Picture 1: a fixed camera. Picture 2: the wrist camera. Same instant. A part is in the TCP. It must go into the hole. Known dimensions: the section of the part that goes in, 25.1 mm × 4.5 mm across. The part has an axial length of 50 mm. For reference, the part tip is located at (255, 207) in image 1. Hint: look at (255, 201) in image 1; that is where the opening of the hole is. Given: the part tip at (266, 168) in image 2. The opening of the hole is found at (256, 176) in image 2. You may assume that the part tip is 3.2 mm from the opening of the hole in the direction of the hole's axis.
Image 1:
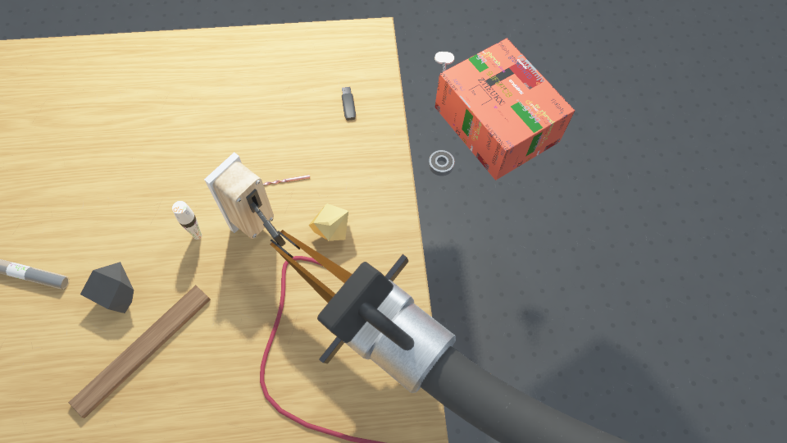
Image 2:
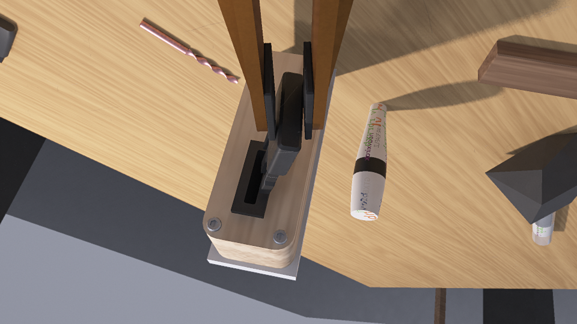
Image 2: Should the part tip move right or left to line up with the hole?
Left

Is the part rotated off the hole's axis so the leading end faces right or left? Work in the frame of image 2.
Left

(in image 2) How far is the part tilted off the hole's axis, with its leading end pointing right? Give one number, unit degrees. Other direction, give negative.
-12.6

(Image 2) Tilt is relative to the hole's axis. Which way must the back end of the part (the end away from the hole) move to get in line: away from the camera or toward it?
Away from the camera

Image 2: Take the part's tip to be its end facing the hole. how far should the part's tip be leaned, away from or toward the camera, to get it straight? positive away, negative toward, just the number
-5.8°

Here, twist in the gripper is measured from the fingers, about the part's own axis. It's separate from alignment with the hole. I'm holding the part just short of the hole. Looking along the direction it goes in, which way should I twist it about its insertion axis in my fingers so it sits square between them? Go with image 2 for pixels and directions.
Counterclockwise

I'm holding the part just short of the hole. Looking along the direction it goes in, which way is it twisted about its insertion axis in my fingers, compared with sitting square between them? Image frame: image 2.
Clockwise

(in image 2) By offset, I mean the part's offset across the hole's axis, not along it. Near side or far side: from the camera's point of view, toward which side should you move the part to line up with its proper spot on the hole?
Near side

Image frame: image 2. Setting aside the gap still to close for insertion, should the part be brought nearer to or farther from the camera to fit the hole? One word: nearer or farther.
nearer

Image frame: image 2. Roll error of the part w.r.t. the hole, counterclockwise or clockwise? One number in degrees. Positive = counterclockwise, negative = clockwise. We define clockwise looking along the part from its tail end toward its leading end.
+8.6
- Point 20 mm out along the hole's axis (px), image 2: (251, 154)
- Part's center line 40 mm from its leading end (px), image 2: (285, 123)
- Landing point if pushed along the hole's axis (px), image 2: (266, 171)
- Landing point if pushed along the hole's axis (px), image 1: (253, 205)
